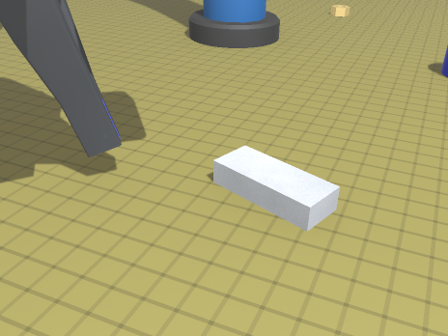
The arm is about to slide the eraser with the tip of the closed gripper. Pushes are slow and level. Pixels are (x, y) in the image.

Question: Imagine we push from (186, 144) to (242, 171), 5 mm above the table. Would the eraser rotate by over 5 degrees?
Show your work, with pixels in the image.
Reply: In the image, it goes mostly right.
The center of mass is at (273, 184).
The push's line passes through the center of mass.
Pushing right, through the center of mass, slides it with almost no turn.
Answer: No
